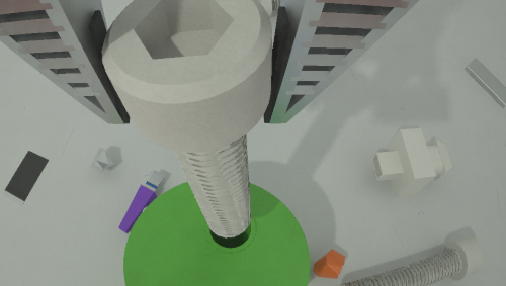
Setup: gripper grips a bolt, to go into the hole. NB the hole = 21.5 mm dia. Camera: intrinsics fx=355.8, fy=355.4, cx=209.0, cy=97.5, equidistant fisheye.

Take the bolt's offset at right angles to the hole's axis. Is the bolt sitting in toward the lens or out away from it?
in

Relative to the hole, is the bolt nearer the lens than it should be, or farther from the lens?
Nearer

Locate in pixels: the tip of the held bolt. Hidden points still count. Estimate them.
[228, 217]

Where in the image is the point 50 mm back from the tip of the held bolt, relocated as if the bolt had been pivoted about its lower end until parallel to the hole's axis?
[233, 170]

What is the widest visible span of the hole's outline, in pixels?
42 px

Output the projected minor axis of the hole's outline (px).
39 px

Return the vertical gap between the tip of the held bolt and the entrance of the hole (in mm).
27.4 mm

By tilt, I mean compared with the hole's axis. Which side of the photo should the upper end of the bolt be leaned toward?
The right.

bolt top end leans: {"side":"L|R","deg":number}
{"side":"L","deg":5}

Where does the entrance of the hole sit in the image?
[230, 228]

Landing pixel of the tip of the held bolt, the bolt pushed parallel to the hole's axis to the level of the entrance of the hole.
[227, 232]

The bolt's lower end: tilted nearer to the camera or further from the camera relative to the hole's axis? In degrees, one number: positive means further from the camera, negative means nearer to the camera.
1

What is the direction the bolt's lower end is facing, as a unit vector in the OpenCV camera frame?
[0.12, 0.58, 0.80]

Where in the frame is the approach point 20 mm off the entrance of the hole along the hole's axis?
[231, 216]
